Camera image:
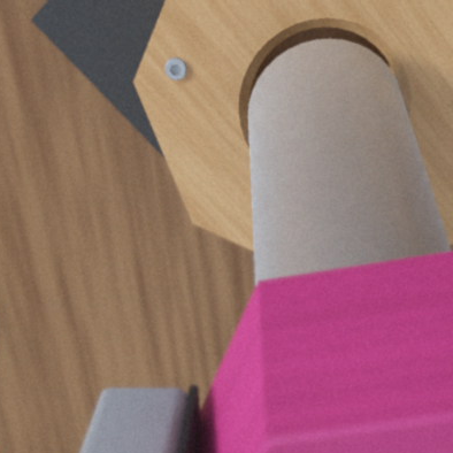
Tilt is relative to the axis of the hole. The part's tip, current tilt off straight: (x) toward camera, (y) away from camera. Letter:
x

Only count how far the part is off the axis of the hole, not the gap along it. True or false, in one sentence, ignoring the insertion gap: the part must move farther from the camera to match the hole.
True, it must move farther from the camera.
